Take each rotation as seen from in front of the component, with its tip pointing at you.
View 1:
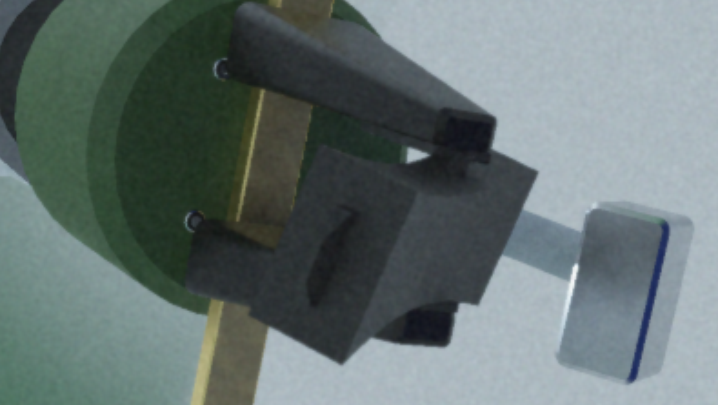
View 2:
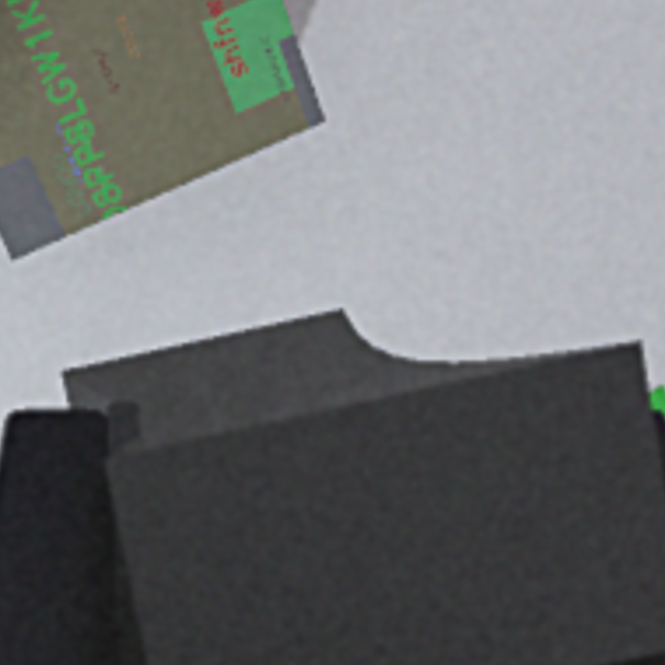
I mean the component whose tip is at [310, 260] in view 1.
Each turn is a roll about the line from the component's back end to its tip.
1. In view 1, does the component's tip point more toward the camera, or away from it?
toward
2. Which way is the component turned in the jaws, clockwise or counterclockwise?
clockwise
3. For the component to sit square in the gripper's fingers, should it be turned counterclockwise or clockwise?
counterclockwise
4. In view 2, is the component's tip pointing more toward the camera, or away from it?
away
